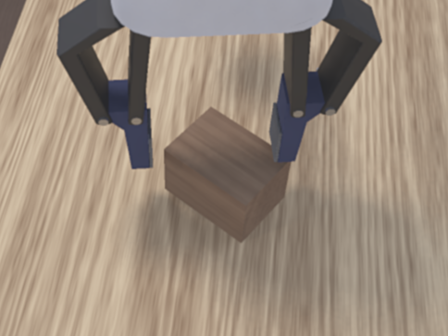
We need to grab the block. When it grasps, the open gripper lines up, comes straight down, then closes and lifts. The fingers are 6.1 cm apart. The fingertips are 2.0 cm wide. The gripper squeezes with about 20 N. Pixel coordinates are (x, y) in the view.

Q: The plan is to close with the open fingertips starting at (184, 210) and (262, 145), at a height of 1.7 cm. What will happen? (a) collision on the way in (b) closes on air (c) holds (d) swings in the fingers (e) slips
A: c
